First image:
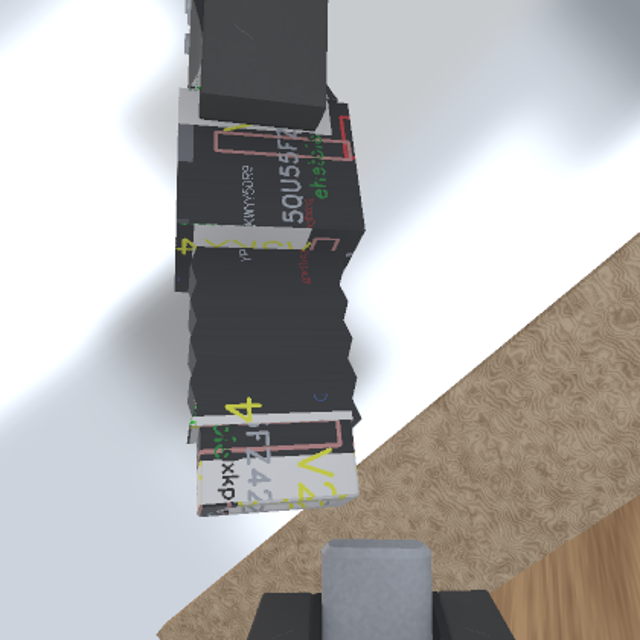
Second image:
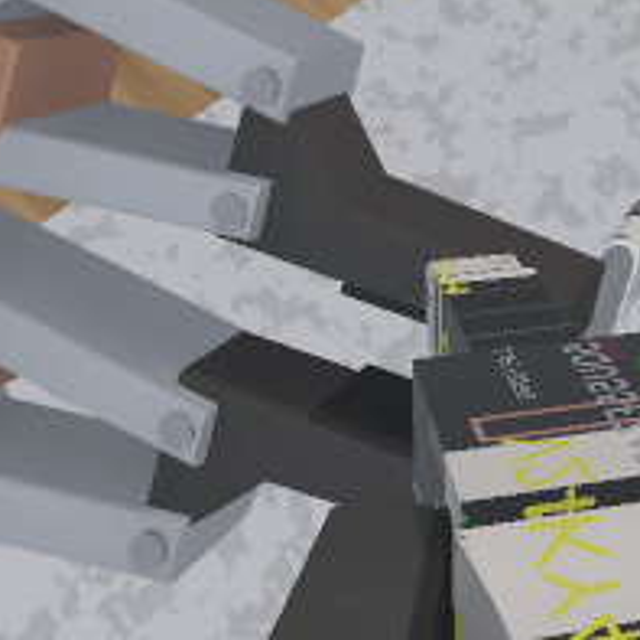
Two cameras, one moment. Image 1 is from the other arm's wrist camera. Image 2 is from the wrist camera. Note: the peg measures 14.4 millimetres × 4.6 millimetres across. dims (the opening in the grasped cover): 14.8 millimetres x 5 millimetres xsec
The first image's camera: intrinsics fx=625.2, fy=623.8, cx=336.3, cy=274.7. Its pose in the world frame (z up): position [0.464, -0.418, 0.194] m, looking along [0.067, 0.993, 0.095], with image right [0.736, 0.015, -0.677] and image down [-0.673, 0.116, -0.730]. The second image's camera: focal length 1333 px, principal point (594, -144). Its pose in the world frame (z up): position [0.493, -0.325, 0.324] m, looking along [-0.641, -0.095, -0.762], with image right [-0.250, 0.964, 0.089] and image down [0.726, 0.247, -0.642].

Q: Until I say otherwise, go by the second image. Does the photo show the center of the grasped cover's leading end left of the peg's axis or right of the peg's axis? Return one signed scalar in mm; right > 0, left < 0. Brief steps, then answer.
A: Leading end at (472, 349), peg at (504, 452)
Gap along the axis ≈ 6.7 mm
Pushed straight on, it lands at (490, 328)
Its miss has a component of 14.5 px left
Scale that way ≈ 8.95 px/mm
Offset = 14.5 / 8.95 = 1.6 mm
=> -1.6
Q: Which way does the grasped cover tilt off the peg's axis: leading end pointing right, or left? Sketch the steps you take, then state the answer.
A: Leading end at (472, 349)
50 mm back along its center line: (598, 617)
If it were straight, that would be at (253, 605)
The difference has a component of 321.3 px right
At about 14.35 px/mm, that's 321.3 / 14.35 = 22.4 mm
Its back end leans asin(22.4 / 50) = 27° that way, so its leading end points left
=> Left
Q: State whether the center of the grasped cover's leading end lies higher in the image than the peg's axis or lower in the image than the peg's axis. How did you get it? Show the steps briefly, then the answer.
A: Leading end at (472, 349), peg at (504, 452)
Gap along the axis ≈ 6.7 mm
Pushed straight on, it lands at (490, 328)
Its miss has a component of 123.4 px up in the image
Scale that way ≈ 9.38 px/mm
Offset = 123.4 / 9.38 = 13.2 mm
=> Higher
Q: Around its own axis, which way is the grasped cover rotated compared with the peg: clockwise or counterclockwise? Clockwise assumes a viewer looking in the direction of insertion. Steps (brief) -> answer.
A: Across its leading end, its midline runs from (427, 354) to (516, 344)
Matched to the peg, that would run from (429, 339) to (514, 359)
So it's rolled about 19° counterclockwise
=> Counterclockwise
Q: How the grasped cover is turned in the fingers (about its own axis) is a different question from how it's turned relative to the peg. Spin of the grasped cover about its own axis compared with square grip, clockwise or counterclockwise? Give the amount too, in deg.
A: Counterclockwise, 1°
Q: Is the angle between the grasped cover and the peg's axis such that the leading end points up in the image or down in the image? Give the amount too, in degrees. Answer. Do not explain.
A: Up, 1°
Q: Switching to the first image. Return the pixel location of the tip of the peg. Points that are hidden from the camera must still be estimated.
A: (375, 543)
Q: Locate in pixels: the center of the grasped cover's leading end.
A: (277, 507)
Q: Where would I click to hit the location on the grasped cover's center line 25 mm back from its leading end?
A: (267, 321)
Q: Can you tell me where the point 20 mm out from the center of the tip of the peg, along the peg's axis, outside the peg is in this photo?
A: (373, 391)
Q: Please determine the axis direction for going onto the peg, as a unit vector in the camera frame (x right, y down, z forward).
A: [0.02, 1.00, -0.01]
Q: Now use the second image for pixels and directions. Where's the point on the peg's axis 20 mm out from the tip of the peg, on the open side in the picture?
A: (447, 542)
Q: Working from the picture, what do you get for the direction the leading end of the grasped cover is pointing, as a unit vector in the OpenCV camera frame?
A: [-0.26, 0.00, 0.97]
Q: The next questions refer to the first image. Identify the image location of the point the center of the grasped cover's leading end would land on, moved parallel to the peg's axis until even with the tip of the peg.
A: (277, 561)
